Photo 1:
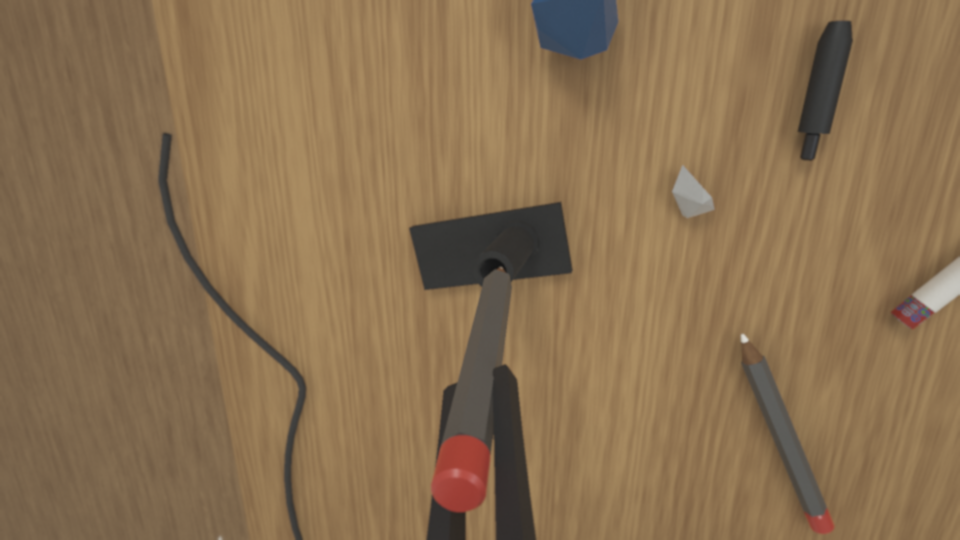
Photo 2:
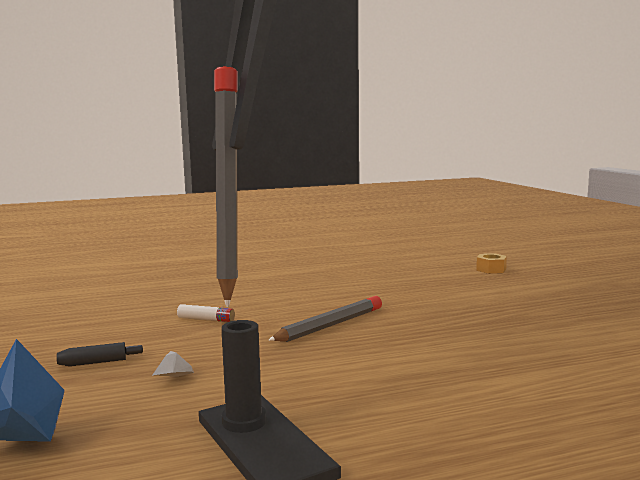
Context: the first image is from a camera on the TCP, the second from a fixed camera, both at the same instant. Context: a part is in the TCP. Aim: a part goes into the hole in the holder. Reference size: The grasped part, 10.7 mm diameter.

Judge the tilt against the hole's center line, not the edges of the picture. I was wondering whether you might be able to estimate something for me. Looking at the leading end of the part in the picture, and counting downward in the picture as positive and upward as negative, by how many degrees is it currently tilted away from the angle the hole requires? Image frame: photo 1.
-4°
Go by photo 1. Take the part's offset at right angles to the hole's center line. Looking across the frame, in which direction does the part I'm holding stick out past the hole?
To the right.
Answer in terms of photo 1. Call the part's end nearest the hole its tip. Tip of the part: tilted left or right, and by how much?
Left by 10°
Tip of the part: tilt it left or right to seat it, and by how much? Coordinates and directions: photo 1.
Right by 10°
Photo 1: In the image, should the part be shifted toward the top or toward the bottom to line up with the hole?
Toward the bottom
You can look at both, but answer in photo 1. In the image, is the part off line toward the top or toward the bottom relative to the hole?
Toward the top
